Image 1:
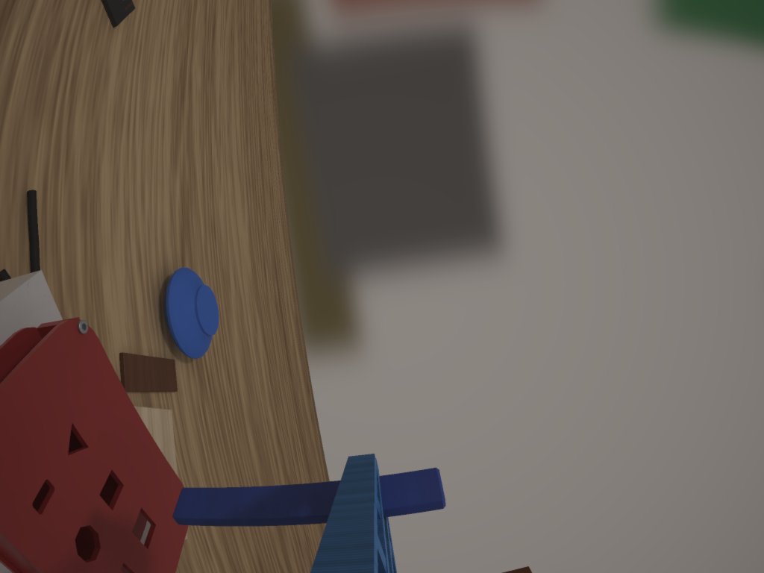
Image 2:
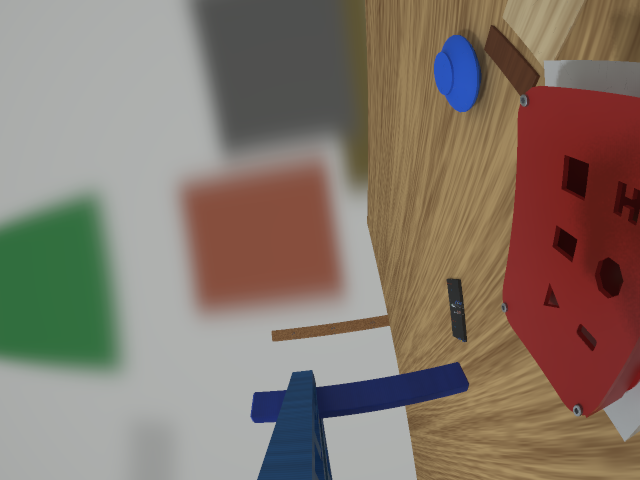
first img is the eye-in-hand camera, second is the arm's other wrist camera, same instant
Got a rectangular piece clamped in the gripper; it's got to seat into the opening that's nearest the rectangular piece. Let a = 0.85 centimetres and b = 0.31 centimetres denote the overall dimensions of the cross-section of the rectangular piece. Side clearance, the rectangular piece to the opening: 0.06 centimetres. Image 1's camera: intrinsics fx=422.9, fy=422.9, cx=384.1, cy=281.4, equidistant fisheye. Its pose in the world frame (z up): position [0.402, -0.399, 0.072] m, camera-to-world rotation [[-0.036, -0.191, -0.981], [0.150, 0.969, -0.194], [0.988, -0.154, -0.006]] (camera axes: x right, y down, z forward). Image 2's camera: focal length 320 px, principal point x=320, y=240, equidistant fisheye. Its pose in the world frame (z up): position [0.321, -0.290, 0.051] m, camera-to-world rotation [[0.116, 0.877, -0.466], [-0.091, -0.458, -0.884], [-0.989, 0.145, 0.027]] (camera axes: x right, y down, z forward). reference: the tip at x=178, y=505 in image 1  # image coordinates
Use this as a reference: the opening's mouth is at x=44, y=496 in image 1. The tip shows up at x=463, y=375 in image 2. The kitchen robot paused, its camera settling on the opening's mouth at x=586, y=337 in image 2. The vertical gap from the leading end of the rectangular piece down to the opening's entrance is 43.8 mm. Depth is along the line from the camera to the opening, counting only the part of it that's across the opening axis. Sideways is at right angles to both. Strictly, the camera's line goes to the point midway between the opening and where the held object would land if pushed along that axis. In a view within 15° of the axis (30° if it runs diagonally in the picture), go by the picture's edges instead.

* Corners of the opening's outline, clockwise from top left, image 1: x=47, y=478, x=55, y=488, x=41, y=515, x=31, y=505
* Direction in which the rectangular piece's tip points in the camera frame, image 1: [-0.99, 0.15, 0.01]
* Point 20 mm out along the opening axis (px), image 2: x=538, y=356
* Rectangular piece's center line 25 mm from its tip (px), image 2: x=370, y=395
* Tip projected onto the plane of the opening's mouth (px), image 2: x=584, y=335
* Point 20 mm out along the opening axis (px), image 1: x=96, y=503
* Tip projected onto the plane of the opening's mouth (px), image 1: x=45, y=493
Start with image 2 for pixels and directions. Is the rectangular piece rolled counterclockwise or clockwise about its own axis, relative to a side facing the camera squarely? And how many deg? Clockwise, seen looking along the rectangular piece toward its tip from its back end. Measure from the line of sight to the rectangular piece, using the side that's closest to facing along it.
36° counterclockwise
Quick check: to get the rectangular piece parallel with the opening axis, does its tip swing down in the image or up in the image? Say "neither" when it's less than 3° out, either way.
neither
